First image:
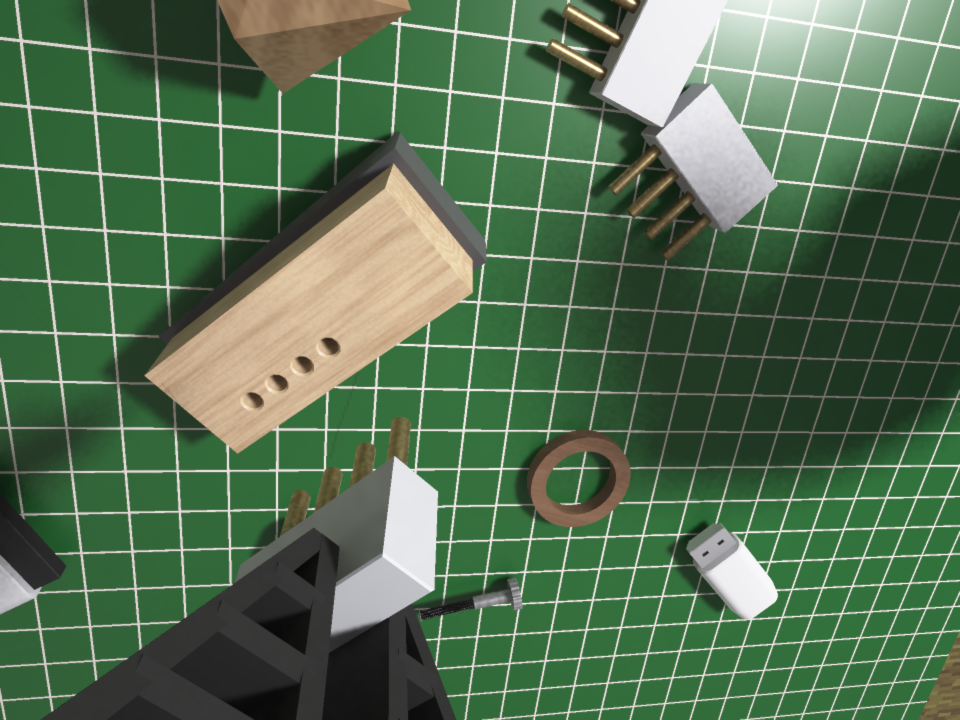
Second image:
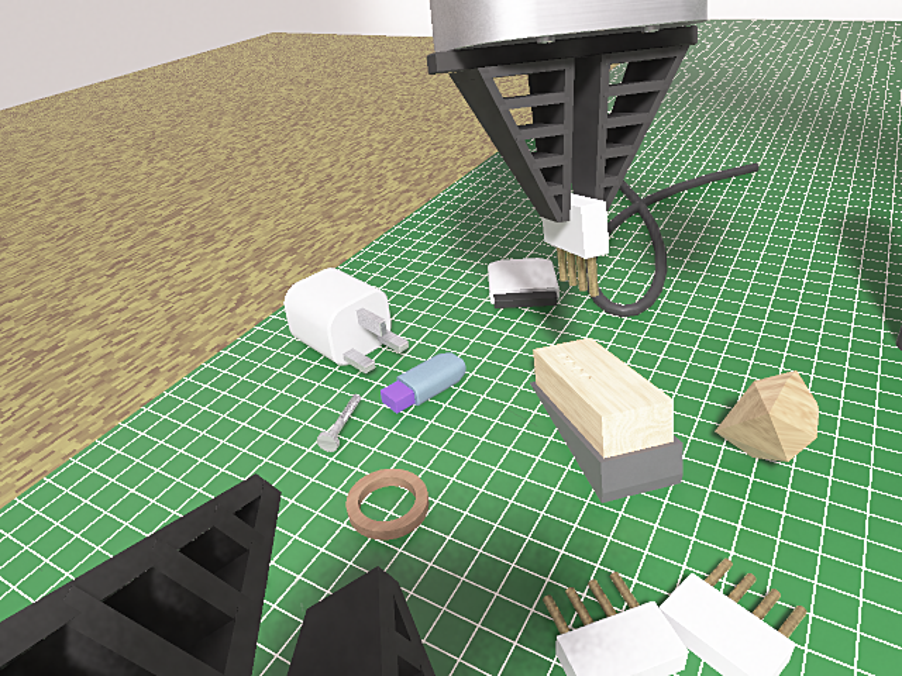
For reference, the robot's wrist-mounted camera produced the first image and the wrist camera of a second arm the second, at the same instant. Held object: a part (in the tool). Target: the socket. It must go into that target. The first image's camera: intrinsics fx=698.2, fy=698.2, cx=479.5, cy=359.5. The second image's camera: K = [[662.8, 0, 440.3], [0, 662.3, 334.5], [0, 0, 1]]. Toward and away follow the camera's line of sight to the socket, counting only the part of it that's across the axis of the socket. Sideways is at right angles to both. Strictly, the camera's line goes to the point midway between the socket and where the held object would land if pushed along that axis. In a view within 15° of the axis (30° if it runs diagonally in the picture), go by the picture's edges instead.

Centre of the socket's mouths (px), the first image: (289, 375)
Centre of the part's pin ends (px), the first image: (349, 461)
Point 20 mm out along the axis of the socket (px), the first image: (267, 428)
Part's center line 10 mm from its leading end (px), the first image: (341, 504)
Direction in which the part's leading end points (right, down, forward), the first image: [-0.02, -0.54, 0.84]
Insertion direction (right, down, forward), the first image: [-0.01, -0.52, 0.85]
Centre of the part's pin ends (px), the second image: (578, 287)
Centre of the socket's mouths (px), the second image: (573, 366)
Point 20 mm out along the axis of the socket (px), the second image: (570, 322)
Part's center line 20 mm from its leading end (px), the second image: (573, 234)
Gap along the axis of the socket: 42.0 mm
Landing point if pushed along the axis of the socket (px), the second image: (584, 389)
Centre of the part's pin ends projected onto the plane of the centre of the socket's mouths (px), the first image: (378, 338)
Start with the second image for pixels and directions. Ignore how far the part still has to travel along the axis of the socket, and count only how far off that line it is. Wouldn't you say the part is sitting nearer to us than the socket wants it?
Yes
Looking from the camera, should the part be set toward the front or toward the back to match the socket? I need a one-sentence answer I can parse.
It should be set toward the back.
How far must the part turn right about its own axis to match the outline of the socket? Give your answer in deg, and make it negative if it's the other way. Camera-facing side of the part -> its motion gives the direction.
-4
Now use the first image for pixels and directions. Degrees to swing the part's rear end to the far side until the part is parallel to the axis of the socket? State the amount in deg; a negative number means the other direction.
-1
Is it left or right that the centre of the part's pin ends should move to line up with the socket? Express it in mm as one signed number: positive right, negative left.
-16.0
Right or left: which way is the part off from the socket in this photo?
It's off to the right.
